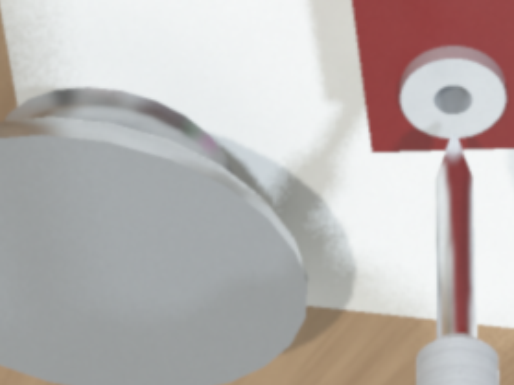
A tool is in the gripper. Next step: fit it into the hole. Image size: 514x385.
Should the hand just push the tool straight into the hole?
Yes. It's lined up and straight, so push it straight in.
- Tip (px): x=454, y=136
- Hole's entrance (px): x=453, y=100
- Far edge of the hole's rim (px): x=453, y=114
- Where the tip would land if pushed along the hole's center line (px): x=453, y=100
